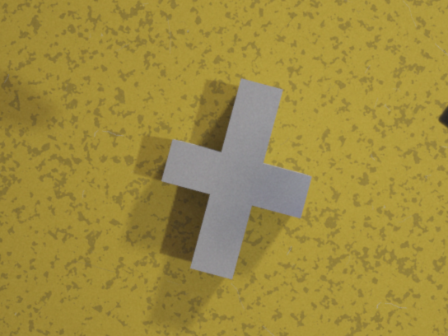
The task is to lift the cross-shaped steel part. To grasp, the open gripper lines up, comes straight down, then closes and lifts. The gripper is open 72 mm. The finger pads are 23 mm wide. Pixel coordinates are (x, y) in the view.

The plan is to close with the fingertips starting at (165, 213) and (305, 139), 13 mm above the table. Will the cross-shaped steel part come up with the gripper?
Yes
